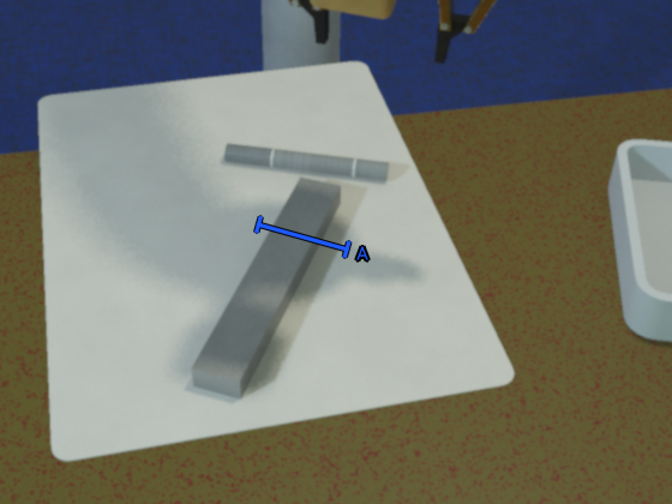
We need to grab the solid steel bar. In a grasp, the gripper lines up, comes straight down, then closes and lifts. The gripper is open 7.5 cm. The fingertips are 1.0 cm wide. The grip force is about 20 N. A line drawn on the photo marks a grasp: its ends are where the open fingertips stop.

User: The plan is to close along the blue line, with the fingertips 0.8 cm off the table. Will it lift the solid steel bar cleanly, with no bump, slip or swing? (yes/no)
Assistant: no
